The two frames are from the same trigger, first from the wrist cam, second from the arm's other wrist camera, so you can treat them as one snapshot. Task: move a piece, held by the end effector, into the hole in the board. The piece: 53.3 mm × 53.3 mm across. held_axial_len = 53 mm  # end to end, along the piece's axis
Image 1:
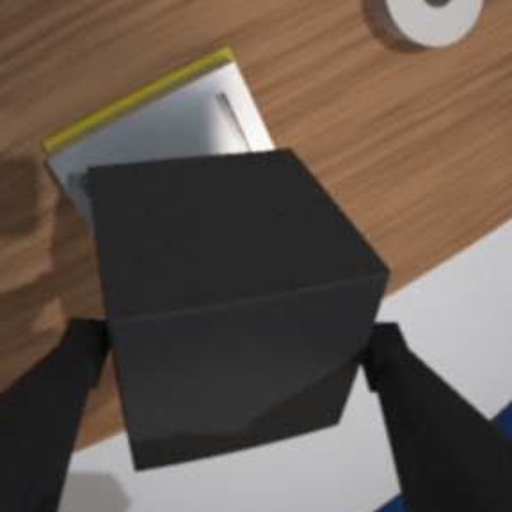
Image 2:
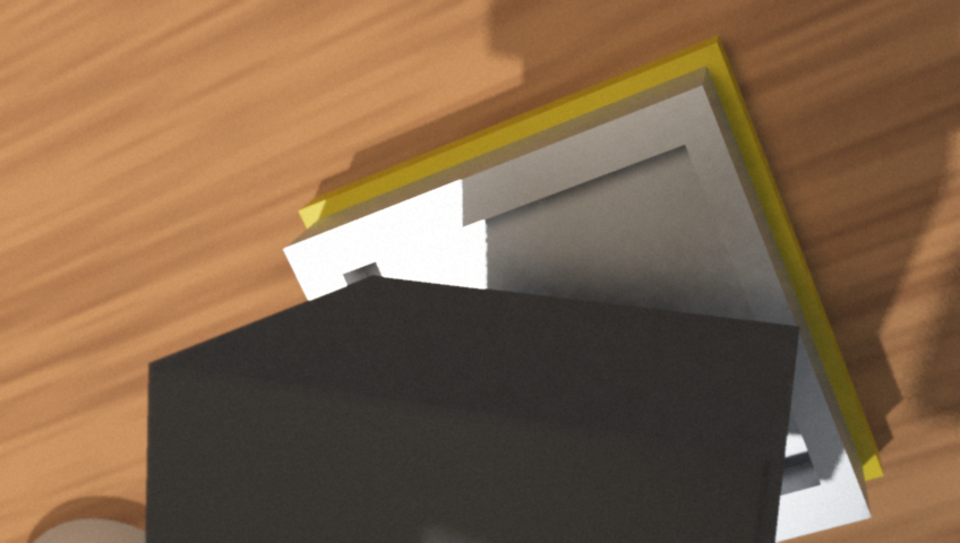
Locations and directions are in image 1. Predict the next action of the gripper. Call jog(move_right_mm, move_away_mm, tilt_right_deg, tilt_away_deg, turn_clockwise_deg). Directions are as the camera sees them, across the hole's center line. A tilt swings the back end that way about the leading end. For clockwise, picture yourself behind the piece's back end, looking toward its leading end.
jog(1.8, 2.9, -2, -11, -25)
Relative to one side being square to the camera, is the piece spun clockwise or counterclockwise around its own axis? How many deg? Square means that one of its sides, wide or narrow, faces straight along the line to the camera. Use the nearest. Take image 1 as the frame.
Clockwise, 17°
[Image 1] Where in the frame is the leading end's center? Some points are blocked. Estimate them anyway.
[190, 239]
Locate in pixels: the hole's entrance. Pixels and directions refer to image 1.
[184, 201]
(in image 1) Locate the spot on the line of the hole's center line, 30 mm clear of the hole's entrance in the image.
[197, 241]
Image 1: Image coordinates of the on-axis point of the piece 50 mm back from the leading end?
[246, 378]
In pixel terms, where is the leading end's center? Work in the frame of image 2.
[560, 504]
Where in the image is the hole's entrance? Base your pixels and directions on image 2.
[577, 377]
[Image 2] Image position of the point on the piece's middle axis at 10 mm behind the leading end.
[540, 532]
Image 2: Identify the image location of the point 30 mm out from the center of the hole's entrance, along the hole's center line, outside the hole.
[545, 474]
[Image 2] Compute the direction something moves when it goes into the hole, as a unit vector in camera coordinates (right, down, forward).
[0.21, -0.33, 0.92]
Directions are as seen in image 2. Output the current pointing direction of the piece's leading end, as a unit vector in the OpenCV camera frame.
[0.29, -0.15, 0.95]
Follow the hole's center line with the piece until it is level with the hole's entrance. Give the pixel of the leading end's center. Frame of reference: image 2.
[592, 393]
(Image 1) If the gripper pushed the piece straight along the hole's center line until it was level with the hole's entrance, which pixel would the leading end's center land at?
[177, 195]
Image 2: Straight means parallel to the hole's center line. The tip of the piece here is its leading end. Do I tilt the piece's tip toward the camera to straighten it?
Yes.
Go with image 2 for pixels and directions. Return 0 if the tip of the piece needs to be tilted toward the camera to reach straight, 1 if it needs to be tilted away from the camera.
0
